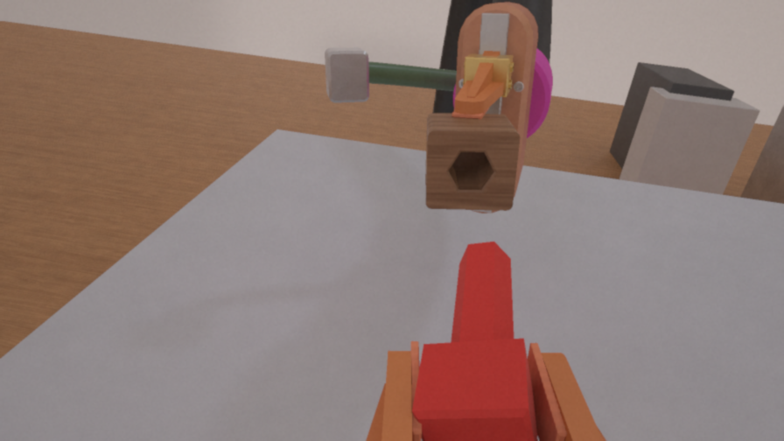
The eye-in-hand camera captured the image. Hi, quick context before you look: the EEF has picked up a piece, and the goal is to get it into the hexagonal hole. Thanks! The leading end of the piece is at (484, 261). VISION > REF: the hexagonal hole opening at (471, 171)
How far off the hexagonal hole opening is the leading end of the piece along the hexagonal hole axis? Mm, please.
49.3 mm
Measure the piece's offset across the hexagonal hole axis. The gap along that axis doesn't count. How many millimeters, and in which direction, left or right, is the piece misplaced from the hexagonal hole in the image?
2.8 mm, left
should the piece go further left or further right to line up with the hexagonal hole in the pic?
further right
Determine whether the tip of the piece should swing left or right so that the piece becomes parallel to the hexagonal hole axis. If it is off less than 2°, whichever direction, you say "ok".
Left
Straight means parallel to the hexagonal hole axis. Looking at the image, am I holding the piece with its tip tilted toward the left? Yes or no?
No
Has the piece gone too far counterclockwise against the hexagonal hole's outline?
Yes
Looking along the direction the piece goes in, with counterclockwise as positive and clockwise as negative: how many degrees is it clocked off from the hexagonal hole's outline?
14°
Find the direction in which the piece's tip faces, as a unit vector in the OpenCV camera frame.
[0.17, -0.51, 0.84]
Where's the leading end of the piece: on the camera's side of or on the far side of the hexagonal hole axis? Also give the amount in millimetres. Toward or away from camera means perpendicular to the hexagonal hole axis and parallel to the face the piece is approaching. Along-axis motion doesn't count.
9.3 mm to the far side
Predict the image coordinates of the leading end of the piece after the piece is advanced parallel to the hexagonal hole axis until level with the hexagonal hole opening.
(469, 196)
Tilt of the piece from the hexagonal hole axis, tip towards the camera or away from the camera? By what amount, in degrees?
5° towards
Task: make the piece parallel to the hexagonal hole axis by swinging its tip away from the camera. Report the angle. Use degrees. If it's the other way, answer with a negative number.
5
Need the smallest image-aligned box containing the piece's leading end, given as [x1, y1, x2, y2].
[460, 241, 509, 279]
